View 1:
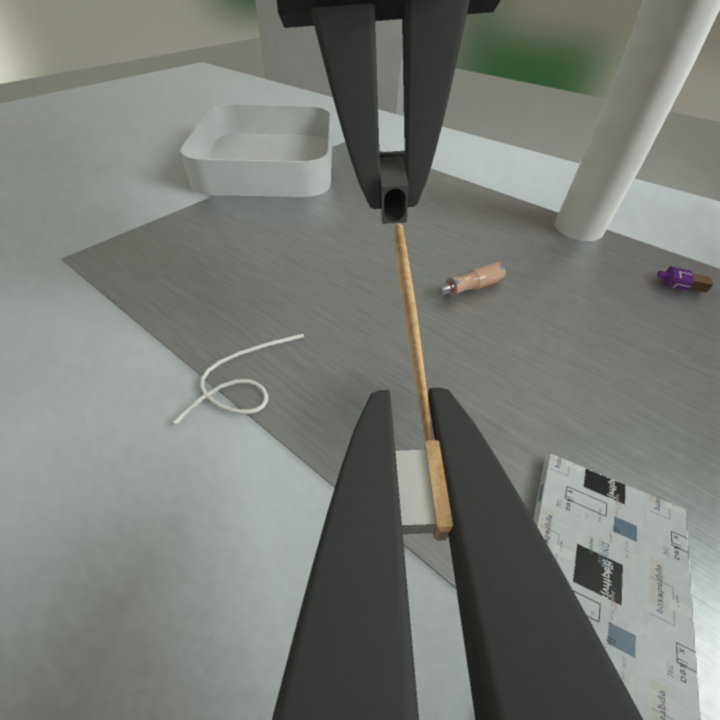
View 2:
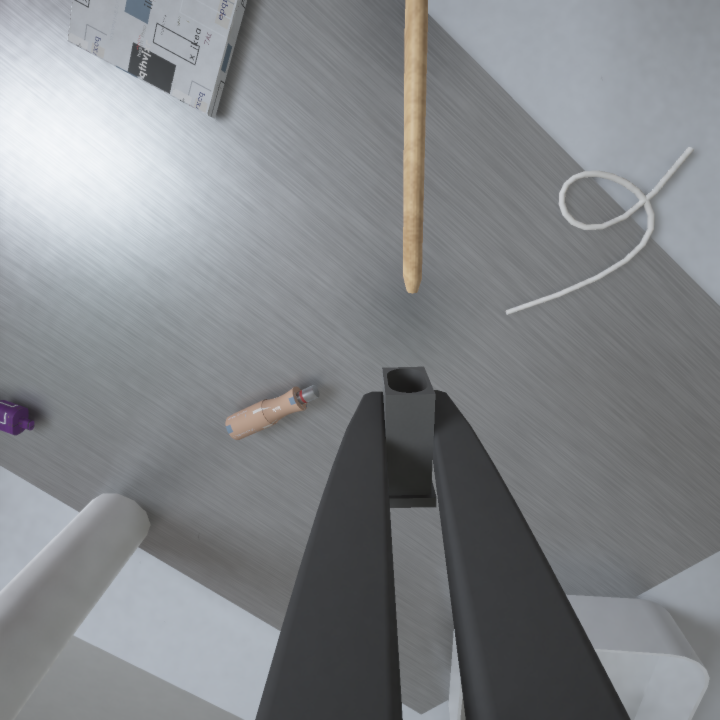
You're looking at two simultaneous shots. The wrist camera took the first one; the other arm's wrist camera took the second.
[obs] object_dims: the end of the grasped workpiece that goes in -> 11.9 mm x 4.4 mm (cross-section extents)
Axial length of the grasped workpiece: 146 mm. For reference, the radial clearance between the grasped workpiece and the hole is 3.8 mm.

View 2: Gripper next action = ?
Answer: It's lined up and straight, so slide it straight in.
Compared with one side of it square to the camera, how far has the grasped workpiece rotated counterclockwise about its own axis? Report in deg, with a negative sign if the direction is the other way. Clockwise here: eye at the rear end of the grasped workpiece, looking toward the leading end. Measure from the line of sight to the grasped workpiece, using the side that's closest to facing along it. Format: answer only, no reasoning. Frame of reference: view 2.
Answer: 7
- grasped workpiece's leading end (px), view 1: [397, 229]
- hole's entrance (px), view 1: [394, 205]
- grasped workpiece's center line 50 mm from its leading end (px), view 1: [407, 295]
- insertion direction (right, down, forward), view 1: [-0.02, -0.78, 0.63]
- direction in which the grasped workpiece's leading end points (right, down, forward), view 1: [-0.02, -0.78, 0.63]
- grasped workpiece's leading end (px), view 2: [411, 290]
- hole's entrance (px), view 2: [406, 379]
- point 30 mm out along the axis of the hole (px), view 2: [407, 285]
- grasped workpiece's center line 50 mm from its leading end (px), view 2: [414, 82]
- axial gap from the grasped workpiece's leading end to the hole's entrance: 28.8 mm
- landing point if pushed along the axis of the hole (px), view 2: [410, 383]
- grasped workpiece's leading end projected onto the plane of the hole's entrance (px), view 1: [393, 200]
